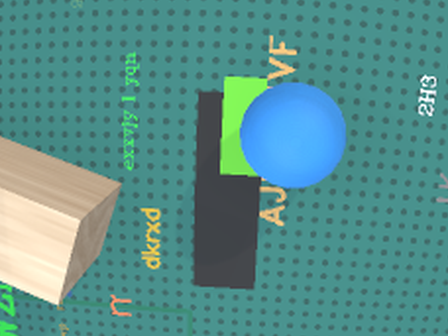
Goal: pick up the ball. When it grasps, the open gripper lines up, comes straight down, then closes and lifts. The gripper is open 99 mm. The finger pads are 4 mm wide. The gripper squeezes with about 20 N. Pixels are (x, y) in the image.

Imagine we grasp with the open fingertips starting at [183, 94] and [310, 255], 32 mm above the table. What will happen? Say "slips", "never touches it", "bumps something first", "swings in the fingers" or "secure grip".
never touches it
